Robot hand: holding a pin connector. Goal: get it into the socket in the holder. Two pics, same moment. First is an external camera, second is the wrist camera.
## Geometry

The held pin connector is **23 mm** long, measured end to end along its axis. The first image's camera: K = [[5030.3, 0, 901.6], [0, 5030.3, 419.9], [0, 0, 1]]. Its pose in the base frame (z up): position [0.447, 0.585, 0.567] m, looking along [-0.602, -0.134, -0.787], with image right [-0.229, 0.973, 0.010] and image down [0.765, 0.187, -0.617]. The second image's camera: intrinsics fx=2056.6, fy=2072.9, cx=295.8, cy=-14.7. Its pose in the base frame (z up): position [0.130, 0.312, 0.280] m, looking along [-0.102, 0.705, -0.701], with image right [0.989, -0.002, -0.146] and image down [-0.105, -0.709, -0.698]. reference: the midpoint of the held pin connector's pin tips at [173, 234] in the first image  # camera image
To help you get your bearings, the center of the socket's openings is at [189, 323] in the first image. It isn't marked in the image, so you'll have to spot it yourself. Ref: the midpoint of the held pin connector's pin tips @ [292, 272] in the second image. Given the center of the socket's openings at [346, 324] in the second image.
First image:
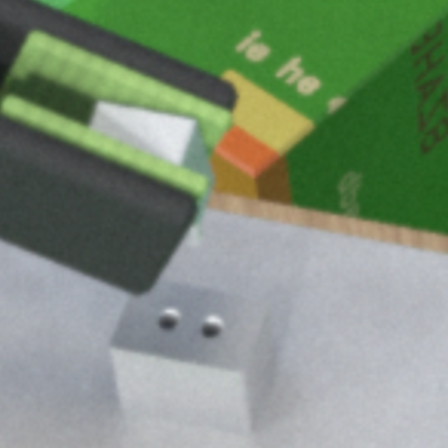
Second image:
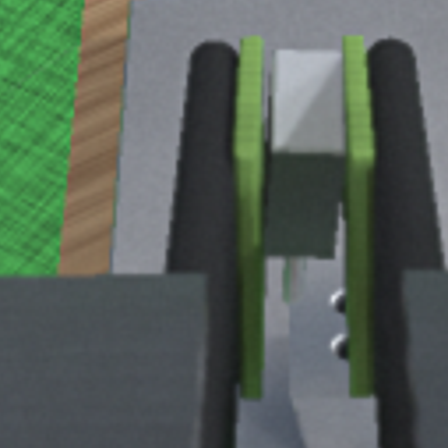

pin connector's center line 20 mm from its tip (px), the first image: [143, 147]
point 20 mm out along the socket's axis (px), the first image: [171, 210]
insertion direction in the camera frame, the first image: [-0.01, 0.62, 0.79]
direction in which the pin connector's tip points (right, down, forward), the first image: [0.03, 0.44, 0.90]
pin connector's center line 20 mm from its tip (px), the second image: [306, 124]
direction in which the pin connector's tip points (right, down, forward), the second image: [-0.06, 0.71, 0.70]
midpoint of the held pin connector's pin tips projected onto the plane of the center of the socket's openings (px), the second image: [309, 344]
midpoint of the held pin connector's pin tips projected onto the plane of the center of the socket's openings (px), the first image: [183, 297]

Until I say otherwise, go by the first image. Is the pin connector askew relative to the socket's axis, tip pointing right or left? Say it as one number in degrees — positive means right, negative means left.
5

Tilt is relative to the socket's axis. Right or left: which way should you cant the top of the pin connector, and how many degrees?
Right, 5 degrees

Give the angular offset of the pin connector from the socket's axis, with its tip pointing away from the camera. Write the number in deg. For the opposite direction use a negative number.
11

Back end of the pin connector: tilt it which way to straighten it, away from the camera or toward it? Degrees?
Away from the camera, 11°

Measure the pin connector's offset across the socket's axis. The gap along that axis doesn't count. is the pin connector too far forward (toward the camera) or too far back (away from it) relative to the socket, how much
too far back, 4.0 mm

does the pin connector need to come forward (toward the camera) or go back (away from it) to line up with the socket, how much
forward, 4.0 mm

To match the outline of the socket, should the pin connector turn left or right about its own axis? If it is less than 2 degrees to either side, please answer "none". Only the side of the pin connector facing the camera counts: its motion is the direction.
none

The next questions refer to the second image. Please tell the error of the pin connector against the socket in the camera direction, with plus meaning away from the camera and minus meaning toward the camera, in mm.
-1.3 mm
